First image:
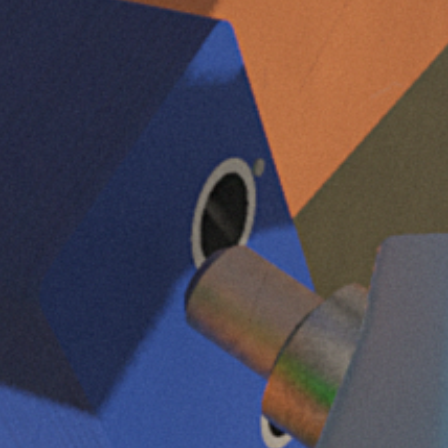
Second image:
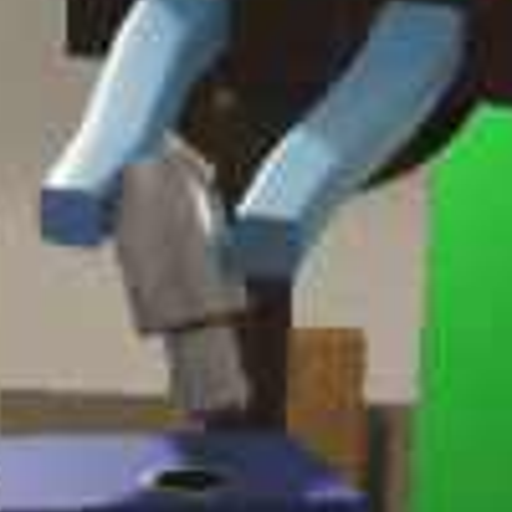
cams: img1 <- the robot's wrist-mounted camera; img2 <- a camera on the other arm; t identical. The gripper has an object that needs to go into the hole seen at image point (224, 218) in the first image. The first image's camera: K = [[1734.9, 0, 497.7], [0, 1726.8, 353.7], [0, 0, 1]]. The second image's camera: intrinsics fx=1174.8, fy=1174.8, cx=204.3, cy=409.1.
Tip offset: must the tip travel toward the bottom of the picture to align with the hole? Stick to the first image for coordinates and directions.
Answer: no
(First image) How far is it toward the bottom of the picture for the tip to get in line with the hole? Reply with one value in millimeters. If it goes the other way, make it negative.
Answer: -7
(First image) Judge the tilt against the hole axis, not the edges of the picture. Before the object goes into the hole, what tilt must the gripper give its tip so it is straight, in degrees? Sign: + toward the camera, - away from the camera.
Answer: -4°
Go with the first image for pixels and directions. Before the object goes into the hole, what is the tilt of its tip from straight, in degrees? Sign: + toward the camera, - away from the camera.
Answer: +4°
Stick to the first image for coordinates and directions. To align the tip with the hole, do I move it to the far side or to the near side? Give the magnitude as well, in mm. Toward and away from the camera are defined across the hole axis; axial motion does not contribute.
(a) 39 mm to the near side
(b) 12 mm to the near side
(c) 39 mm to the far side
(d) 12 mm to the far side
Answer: d
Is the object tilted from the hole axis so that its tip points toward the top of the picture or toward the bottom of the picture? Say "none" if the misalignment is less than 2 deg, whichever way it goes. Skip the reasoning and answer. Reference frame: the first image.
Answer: up
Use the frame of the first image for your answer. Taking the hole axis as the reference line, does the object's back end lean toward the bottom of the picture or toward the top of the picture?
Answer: down
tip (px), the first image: [206, 278]
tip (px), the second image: [219, 416]
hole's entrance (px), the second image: [192, 480]
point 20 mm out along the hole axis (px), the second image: [195, 331]
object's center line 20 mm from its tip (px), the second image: [182, 282]
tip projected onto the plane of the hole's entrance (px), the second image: [218, 457]
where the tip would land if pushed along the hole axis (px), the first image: [156, 265]
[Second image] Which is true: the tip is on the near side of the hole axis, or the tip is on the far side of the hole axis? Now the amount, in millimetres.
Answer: far side, 13 mm
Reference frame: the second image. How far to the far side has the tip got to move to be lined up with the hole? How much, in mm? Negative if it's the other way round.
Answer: -13
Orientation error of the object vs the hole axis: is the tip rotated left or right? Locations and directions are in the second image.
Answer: right
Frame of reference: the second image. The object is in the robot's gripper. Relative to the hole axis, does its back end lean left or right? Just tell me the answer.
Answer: left
